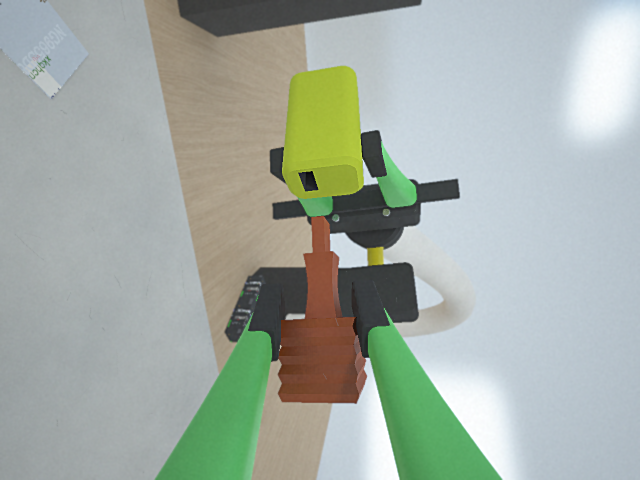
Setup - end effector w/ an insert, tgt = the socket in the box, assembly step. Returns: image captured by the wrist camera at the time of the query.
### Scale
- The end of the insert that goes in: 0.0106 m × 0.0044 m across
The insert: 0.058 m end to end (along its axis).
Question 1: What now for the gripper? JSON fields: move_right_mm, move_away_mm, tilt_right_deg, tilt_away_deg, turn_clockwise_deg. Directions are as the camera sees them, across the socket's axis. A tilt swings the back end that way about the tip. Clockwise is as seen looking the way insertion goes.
{"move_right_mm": -4.9, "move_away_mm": 1.5, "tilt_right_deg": -3, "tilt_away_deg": -15, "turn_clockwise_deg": 2}
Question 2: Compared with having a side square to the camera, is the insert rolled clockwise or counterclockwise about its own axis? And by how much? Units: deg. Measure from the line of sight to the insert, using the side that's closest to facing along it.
counterclockwise, 12°
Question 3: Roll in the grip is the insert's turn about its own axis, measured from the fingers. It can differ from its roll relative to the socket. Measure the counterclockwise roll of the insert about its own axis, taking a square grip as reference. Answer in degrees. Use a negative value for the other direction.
+13
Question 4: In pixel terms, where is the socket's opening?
(308,181)
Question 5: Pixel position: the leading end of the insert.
(320,220)
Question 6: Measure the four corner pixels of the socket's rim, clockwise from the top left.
(297,172), (312,170), (318,190), (305,191)
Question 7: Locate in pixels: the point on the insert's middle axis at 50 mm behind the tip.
(326,367)
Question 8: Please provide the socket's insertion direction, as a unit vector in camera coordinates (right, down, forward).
[0.01, -0.88, 0.47]
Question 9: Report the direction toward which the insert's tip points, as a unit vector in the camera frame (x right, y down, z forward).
[-0.04, -0.97, 0.23]
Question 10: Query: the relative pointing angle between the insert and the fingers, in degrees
56°
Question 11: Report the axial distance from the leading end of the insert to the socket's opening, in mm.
18.7 mm
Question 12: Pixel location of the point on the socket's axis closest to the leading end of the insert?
(307,222)
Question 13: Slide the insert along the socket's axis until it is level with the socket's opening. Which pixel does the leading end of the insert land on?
(321,179)
